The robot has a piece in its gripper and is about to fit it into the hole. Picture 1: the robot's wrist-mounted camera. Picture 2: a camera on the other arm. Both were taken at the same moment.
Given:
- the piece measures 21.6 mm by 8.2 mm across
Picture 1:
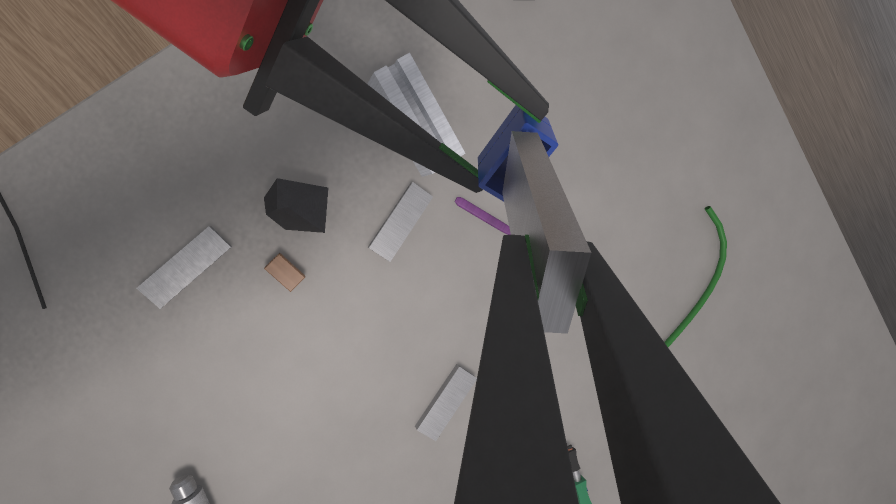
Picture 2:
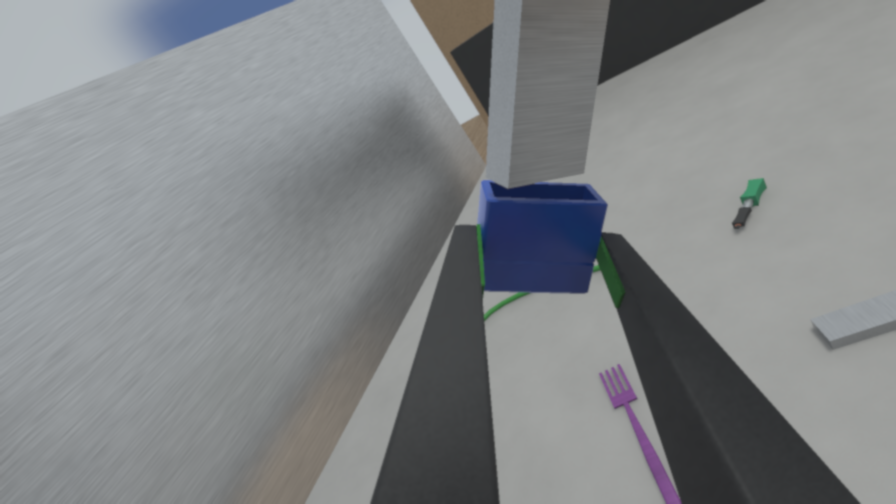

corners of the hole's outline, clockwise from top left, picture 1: (527, 130), (551, 146), (508, 199), (484, 185)
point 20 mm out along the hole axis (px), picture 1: (522, 195)
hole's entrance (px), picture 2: (541, 191)

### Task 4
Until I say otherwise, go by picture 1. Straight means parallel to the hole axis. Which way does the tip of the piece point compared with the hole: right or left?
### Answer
Left

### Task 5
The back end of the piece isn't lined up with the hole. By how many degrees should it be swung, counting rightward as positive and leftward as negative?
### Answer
-2°

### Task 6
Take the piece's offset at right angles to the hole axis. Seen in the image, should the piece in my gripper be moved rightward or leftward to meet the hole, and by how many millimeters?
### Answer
Leftward, 0.8 mm

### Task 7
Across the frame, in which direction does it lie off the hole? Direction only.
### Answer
right
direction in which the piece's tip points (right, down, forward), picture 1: [0.01, -0.56, 0.83]

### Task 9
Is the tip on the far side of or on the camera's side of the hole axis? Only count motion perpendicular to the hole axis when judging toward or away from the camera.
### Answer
camera's side

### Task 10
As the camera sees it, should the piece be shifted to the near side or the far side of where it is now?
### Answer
the far side

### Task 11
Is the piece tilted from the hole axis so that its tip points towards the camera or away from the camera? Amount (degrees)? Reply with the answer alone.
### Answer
away, 1 degree

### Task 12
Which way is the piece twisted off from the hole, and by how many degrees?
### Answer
Counterclockwise, 28°
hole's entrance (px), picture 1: (517, 166)
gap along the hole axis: 4.1 mm
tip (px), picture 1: (519, 164)
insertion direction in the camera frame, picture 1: [0.05, -0.58, 0.81]
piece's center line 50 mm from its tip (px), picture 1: (545, 250)
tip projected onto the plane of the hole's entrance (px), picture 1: (518, 158)
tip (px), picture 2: (535, 175)
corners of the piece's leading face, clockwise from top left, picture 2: (485, 177), (559, 164), (584, 173), (508, 188)
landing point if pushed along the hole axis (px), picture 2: (533, 192)
